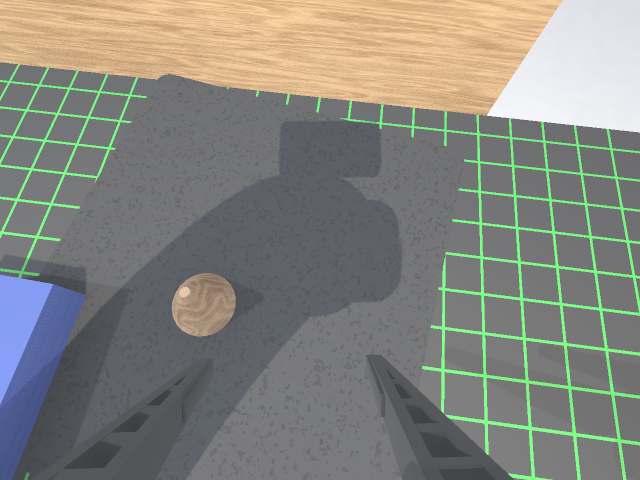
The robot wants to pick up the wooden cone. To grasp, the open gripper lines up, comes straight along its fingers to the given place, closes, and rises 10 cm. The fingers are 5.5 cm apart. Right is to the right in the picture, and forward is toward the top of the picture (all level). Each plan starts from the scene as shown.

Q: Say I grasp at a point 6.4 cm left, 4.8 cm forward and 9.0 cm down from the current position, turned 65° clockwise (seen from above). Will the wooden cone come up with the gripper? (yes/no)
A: no

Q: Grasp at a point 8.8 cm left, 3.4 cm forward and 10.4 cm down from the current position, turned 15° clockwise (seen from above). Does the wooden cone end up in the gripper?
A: No
